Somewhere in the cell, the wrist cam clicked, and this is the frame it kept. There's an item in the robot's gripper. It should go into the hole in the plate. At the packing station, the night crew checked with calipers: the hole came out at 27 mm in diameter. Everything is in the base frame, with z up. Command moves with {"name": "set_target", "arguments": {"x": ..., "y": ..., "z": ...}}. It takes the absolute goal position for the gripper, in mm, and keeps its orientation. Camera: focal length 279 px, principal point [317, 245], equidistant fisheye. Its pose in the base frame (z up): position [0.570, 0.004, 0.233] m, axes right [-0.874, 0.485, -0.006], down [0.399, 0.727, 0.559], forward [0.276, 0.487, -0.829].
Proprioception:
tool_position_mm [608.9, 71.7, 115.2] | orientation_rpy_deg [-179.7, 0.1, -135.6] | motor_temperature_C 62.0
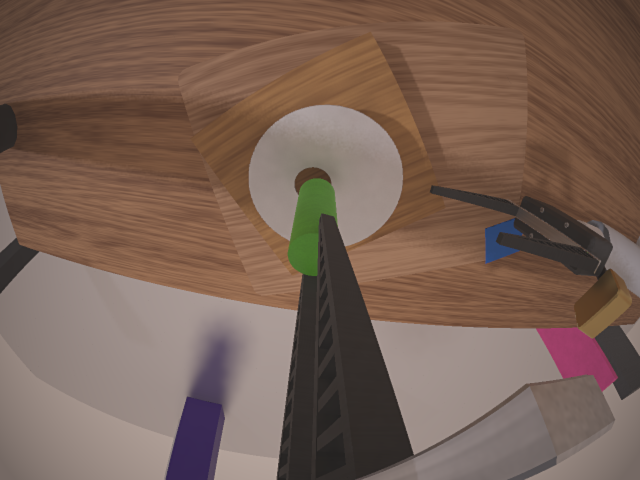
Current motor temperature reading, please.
62.0 C
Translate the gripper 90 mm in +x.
{"name": "set_target", "arguments": {"x": 698.9, "y": 71.7, "z": 115.2}}
